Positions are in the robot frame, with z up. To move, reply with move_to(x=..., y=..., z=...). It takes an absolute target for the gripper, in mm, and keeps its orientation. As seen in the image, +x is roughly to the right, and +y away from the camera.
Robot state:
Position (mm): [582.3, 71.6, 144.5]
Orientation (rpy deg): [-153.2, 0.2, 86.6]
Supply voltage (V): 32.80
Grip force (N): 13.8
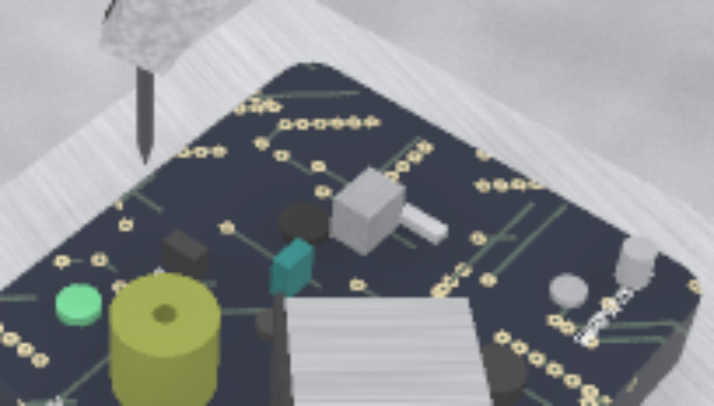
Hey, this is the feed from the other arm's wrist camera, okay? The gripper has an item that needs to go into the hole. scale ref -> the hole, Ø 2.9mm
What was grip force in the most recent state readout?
13.8 N
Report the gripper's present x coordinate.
582.3 mm
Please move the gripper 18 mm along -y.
move_to(x=582.3, y=53.6, z=144.5)
